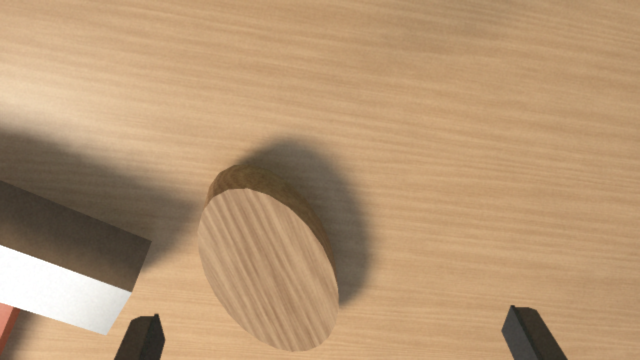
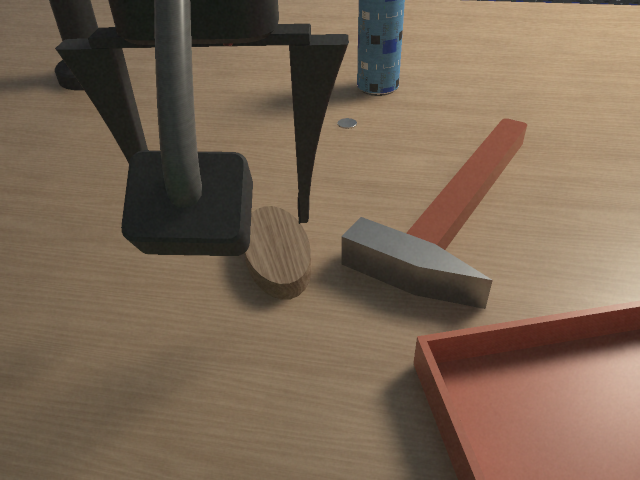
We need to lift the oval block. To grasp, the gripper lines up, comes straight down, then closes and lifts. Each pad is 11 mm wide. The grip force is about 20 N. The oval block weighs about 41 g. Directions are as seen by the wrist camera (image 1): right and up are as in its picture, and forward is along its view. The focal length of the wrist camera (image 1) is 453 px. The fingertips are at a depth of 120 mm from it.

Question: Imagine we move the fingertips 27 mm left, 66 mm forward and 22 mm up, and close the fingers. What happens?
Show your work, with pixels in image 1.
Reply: Open fingertips: [151, 218] and [374, 215]
Their height above the table: 7 mm
Way in: clear.
The fingers overlap it by 10 mm from their tips.
Width at the pads: 47 mm
Once gripped, the pads press on it about 15° from head-on.
Weight: about 41 g
Center of mass: [273, 267], 28 mm horizontally from the middle of where it's gripped
The pads can hold that.
Answer: It's held firmly, and lifts cleanly.
